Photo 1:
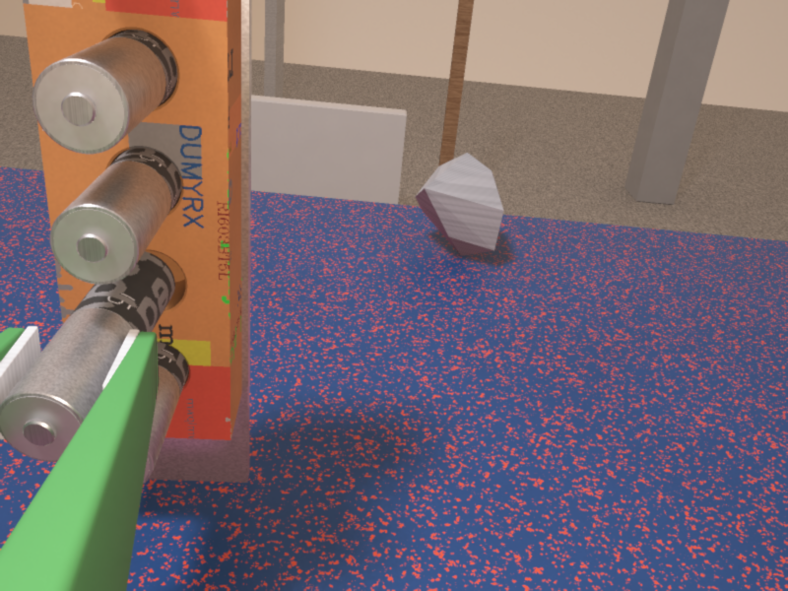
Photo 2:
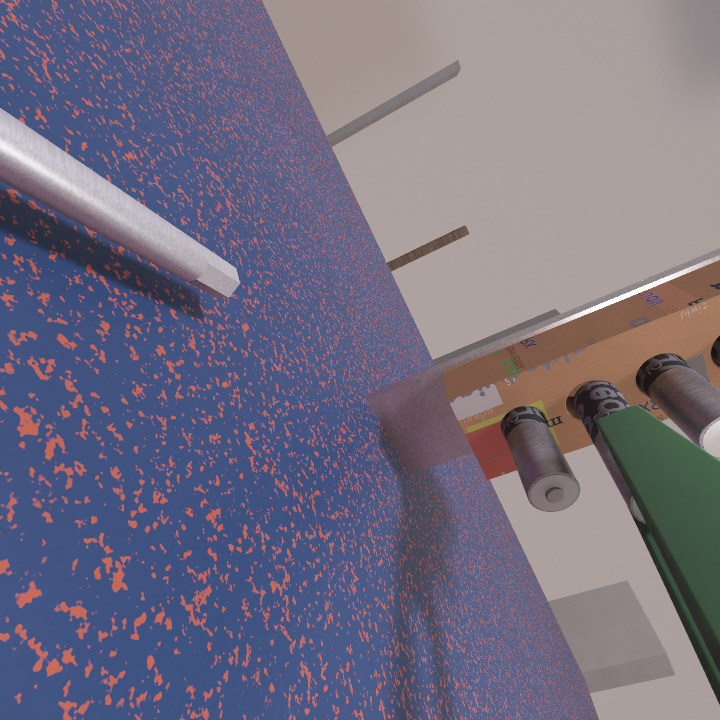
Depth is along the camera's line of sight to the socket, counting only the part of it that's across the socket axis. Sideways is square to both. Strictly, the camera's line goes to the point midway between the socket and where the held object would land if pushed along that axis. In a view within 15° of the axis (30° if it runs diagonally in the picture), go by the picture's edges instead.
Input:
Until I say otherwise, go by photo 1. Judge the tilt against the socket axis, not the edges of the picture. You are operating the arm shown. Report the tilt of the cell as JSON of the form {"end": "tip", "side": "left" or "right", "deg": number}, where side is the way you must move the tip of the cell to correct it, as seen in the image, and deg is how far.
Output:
{"end": "tip", "side": "left", "deg": 2}

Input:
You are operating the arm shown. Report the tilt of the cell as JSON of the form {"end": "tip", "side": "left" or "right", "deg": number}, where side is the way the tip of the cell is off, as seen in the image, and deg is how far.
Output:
{"end": "tip", "side": "right", "deg": 2}

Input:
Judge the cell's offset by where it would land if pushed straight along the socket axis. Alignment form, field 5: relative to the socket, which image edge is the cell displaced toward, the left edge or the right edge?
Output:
Left edge

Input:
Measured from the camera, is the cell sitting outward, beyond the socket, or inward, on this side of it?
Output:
Inward

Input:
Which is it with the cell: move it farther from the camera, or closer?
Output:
Move it farther from the camera, 1 mm.

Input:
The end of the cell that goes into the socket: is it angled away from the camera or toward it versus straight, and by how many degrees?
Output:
Toward the camera, 5°

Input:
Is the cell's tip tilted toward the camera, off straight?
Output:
Yes.
